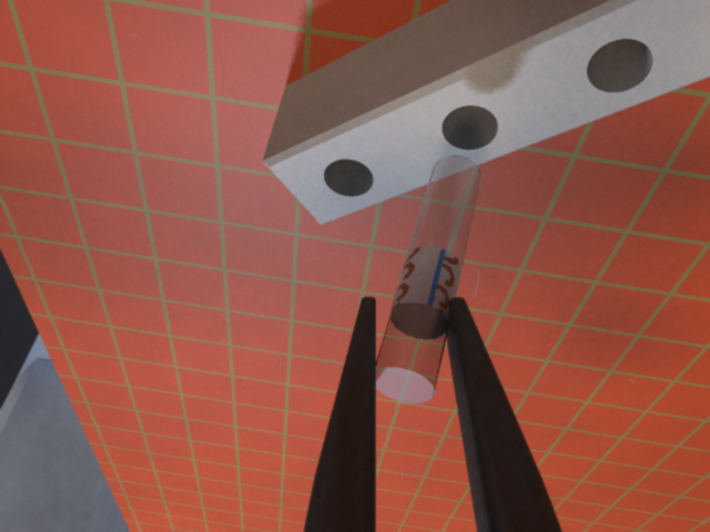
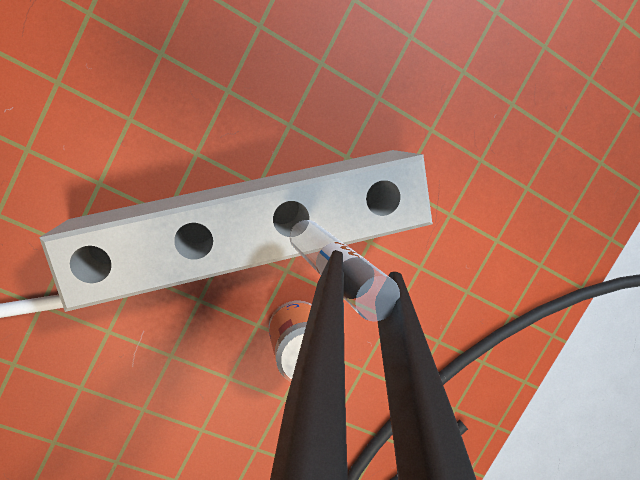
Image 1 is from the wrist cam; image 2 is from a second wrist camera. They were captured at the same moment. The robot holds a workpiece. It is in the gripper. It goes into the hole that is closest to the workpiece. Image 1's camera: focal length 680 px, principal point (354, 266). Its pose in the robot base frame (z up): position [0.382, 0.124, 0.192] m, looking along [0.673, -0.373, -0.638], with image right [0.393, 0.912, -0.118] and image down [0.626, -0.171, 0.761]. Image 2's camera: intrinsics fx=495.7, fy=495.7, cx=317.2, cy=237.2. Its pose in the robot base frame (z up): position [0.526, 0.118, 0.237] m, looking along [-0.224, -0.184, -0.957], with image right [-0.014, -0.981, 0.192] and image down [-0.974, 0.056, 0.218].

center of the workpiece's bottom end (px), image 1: (457, 172)
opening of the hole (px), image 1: (469, 128)
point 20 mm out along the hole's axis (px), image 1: (468, 181)
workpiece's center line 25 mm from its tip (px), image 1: (437, 248)
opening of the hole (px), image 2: (291, 219)
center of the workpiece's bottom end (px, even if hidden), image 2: (305, 235)
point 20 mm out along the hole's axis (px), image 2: (299, 229)
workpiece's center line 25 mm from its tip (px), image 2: (329, 256)
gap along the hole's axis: 19 mm
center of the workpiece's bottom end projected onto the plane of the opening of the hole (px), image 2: (296, 225)
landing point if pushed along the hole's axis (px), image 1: (458, 122)

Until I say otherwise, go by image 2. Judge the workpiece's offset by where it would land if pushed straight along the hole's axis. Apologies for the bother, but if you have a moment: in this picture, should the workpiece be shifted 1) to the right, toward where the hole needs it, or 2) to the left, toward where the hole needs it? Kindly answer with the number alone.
2

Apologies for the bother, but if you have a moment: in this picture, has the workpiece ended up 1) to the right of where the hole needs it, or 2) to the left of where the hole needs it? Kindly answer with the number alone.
1

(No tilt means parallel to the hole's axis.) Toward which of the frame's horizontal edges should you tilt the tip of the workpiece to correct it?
Toward the bottom edge

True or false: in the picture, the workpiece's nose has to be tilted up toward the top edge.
False

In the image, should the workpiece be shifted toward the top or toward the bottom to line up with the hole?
Toward the top

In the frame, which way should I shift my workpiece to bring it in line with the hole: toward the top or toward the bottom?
top

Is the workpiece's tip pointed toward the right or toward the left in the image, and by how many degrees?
Toward the left, 8°

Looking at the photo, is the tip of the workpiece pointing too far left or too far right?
It's pointing too far left.
